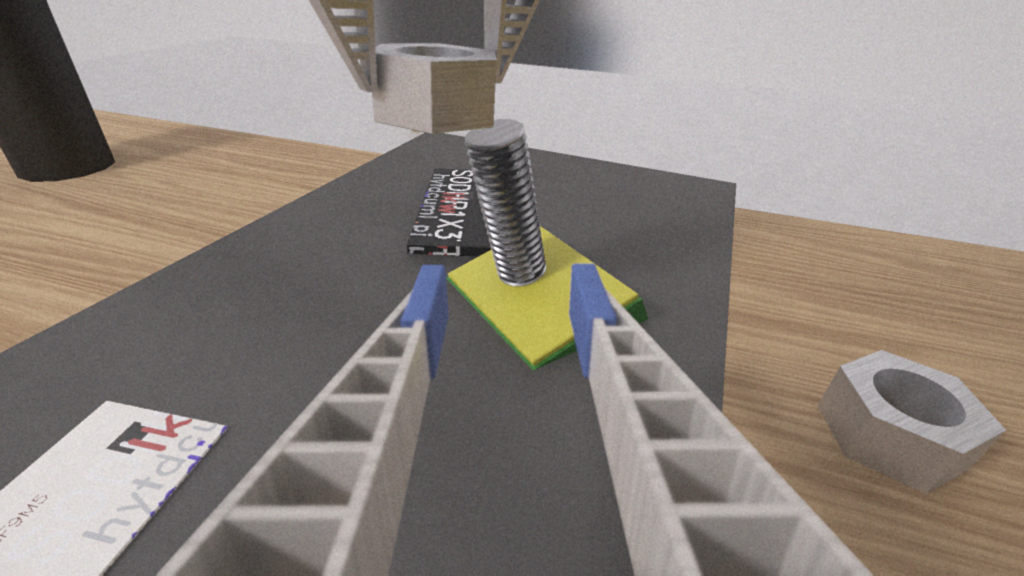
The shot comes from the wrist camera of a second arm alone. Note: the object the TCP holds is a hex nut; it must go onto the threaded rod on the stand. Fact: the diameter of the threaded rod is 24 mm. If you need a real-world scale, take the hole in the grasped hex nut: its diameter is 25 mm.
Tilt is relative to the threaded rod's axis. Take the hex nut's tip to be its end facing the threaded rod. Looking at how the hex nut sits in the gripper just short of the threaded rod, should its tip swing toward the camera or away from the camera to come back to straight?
Its tip should swing 8° away from the camera.
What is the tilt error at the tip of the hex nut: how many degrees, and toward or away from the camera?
8° toward the camera
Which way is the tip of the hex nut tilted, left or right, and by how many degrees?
Left, 15 degrees
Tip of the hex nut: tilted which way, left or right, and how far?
15° to the left
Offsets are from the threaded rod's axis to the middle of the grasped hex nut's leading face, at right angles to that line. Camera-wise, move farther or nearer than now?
Farther
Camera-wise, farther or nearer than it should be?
Nearer
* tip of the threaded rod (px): [494, 131]
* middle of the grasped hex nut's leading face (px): [436, 116]
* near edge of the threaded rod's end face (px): [498, 143]
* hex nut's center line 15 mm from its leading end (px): [435, 69]
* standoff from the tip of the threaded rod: 14.0 mm
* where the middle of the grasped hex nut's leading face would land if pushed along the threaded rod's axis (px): [447, 153]
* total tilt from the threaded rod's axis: 17°
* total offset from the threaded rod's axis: 20.9 mm
